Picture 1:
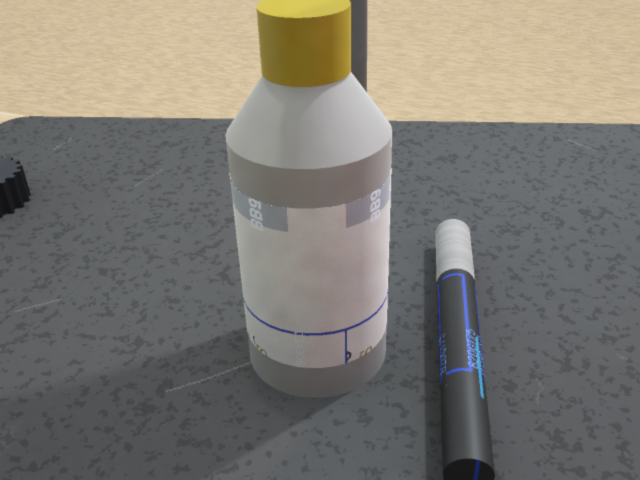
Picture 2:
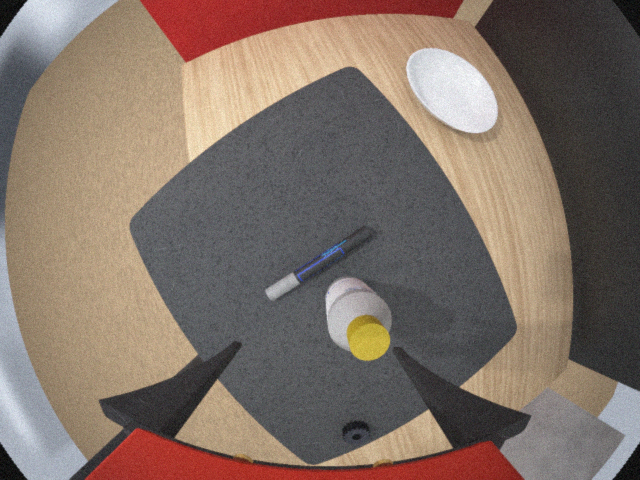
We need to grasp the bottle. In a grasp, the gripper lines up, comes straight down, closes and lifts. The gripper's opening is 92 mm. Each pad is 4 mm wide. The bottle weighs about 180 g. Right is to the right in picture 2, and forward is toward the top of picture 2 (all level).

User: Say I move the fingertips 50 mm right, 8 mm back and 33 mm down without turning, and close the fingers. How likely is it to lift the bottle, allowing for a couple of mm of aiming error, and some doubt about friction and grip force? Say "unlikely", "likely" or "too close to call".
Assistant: too close to call
